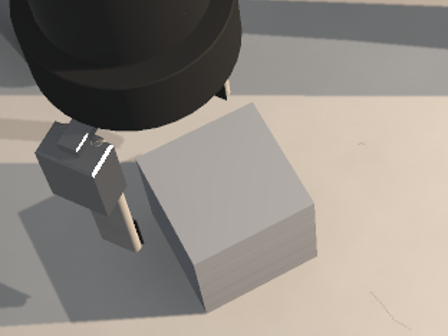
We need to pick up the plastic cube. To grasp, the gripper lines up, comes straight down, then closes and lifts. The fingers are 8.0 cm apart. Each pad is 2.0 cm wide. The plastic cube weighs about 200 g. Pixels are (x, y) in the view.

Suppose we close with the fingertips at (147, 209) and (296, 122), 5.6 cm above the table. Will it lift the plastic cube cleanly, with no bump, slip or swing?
Yes
